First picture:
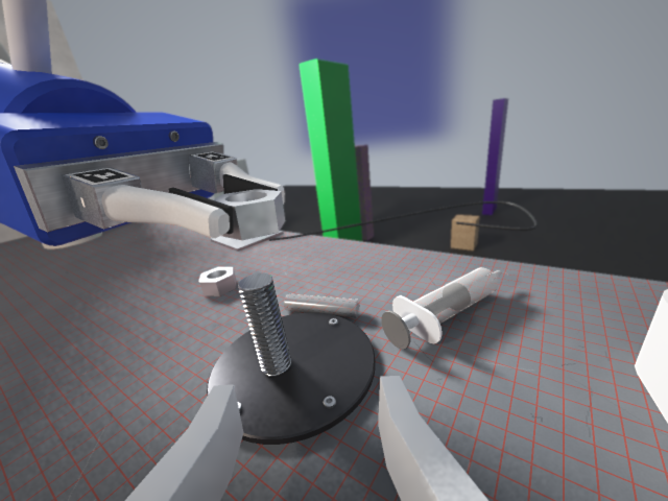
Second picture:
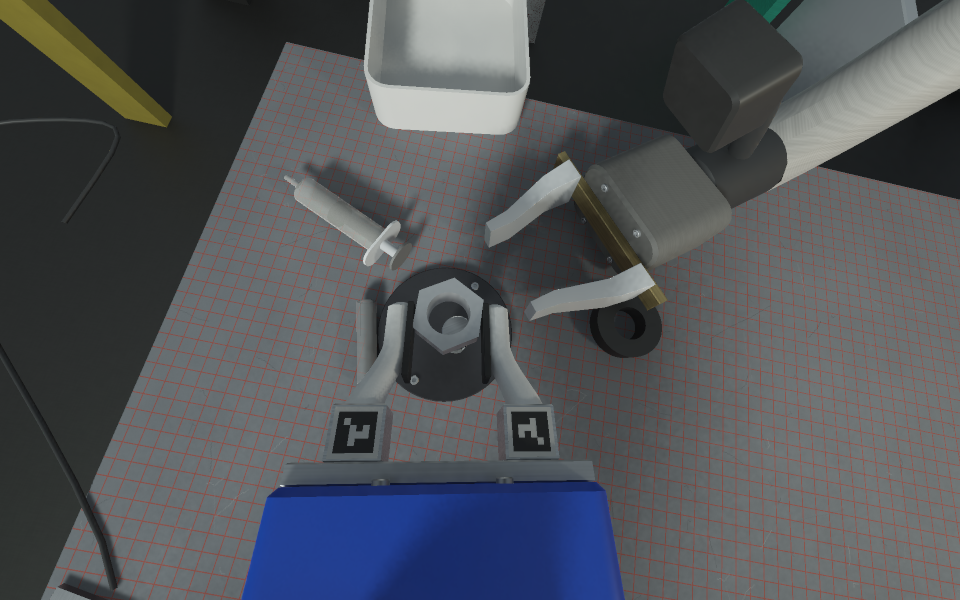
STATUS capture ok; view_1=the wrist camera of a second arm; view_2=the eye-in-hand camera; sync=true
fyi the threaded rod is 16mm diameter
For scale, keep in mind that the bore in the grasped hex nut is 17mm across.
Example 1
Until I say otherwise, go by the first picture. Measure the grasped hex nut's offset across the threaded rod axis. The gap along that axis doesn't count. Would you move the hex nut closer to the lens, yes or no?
Yes
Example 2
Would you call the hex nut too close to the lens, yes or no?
No
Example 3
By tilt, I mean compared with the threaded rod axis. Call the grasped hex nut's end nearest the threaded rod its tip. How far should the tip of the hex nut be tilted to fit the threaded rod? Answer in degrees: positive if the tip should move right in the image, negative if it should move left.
+3°
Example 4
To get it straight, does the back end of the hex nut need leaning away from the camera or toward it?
Away from the camera
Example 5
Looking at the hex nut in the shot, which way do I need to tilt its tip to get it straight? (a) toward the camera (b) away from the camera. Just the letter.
a
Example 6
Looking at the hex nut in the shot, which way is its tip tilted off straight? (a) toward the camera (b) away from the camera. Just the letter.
b
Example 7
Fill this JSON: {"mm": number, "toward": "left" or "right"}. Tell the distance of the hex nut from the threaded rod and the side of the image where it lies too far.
{"mm": 4.3, "toward": "right"}
